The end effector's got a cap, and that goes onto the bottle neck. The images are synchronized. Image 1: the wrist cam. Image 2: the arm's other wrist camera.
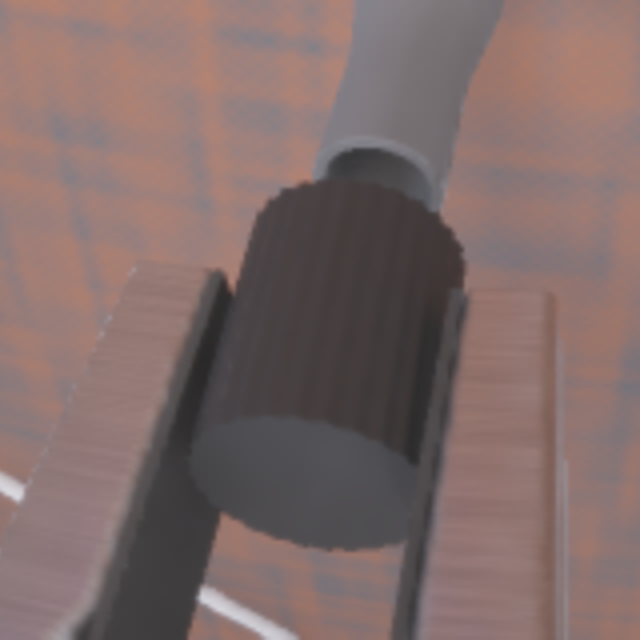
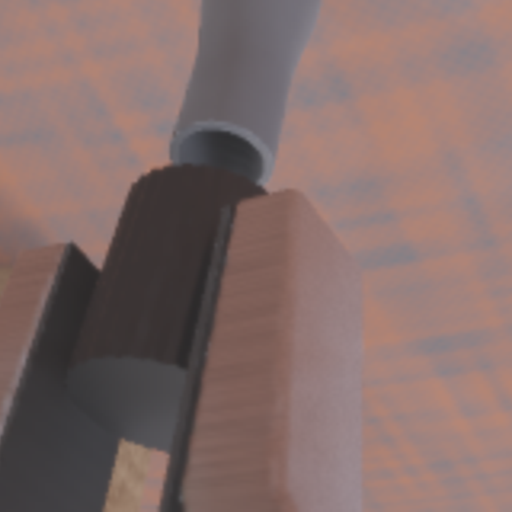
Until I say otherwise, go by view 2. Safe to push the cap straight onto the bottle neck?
Yes. It's lined up and straight, so slide it straight on.
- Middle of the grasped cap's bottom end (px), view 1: (358, 254)
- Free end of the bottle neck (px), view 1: (377, 187)
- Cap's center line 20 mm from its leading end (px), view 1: (316, 461)
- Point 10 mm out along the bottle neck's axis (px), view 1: (354, 276)
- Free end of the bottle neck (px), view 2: (220, 161)
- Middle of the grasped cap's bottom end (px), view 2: (209, 221)
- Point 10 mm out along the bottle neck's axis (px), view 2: (203, 232)
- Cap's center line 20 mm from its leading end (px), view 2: (165, 388)
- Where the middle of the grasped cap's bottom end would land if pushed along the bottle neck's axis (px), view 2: (223, 164)
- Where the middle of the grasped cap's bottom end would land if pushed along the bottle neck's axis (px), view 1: (376, 183)
